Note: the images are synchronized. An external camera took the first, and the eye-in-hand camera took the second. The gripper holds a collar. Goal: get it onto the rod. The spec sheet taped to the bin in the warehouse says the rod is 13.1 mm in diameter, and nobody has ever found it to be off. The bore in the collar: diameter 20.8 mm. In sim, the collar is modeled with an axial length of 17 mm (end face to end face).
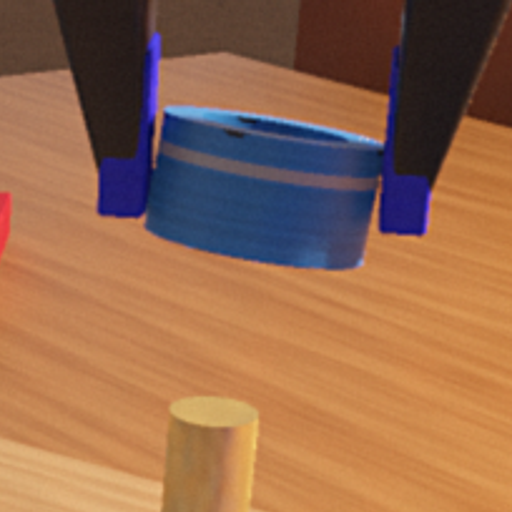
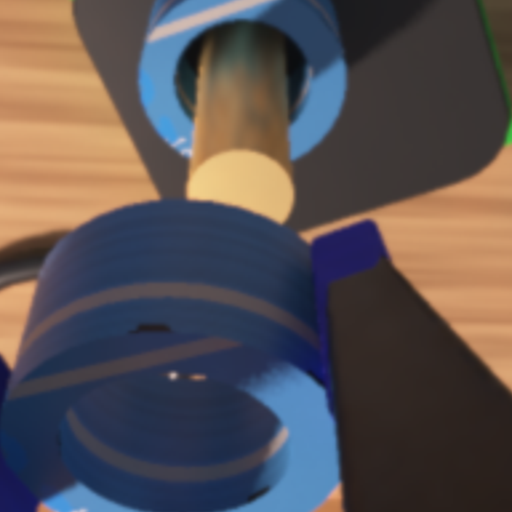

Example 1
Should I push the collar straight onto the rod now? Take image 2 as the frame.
No. Swing the collar's rear end 9° toward the viewer, pivoting on its leading end. Move the collar 4.9 mm to the right. Then slide it straight on.
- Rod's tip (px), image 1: (214, 411)
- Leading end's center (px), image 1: (251, 245)
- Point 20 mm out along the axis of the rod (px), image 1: (226, 279)
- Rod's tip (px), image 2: (240, 196)
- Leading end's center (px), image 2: (190, 312)
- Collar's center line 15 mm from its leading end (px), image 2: (176, 435)
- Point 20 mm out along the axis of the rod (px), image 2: (238, 294)
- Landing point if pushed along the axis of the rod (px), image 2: (201, 177)
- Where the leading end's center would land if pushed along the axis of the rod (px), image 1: (234, 423)
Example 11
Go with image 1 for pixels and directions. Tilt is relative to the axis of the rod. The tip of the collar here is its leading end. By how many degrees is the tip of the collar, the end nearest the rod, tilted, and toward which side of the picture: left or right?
6° to the left
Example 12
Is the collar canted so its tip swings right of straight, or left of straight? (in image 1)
Left
